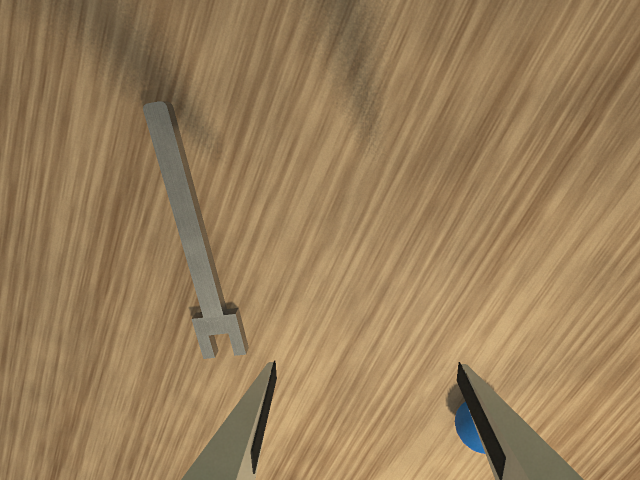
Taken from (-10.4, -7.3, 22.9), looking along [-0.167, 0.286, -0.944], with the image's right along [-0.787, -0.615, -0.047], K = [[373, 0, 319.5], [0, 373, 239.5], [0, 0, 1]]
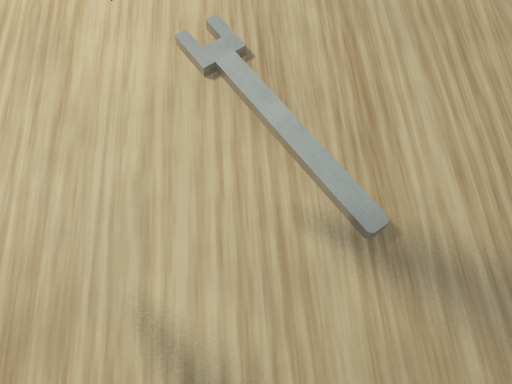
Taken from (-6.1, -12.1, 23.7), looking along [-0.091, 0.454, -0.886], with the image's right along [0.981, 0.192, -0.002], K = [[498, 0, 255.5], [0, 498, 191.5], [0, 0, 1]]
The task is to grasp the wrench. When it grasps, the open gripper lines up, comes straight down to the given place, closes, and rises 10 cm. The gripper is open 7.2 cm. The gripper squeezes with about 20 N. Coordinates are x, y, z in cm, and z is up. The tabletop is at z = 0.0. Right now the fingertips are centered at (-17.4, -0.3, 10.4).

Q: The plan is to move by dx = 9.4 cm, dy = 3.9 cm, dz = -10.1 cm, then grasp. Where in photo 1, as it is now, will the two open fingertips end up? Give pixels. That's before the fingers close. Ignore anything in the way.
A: (149, 228) and (259, 227)

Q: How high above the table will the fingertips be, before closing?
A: 0.3 cm

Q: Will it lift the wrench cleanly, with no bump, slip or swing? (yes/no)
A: yes
